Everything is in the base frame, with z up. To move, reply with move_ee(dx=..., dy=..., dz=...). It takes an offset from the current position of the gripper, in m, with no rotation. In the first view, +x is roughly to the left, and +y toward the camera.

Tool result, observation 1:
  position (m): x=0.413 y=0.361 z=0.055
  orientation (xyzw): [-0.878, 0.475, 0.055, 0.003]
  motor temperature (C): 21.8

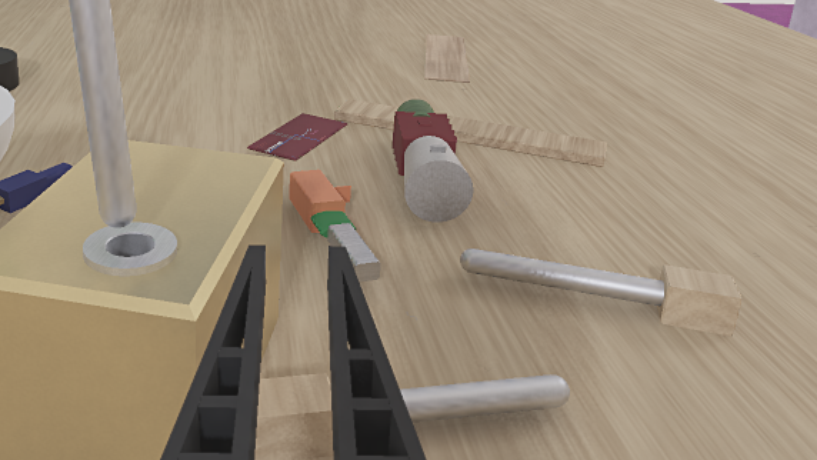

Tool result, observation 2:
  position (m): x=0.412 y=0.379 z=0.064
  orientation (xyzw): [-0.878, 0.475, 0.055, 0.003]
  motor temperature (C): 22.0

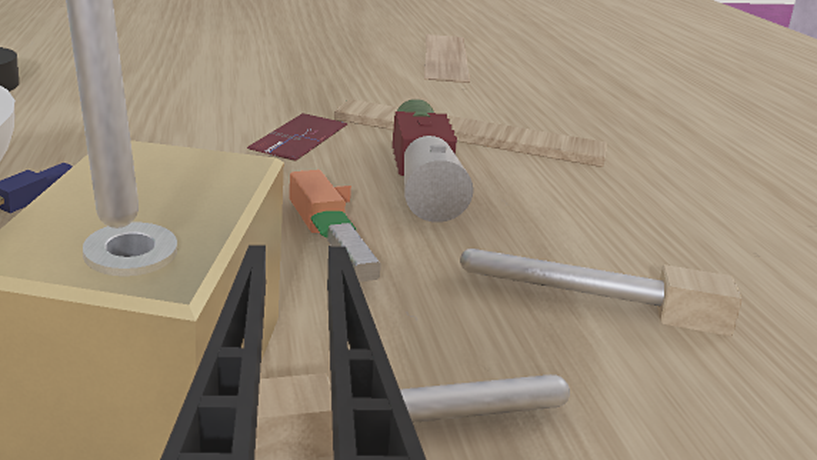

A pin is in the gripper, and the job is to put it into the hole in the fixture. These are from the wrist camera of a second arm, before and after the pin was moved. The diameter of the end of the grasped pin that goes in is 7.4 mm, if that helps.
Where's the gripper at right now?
x=0.412 y=0.379 z=0.064
